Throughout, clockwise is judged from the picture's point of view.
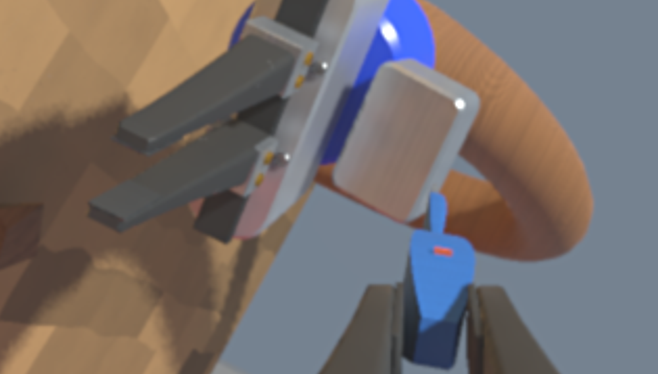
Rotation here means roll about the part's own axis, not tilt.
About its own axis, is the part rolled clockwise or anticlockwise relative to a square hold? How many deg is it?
clockwise, 10 degrees

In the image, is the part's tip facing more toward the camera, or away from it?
away
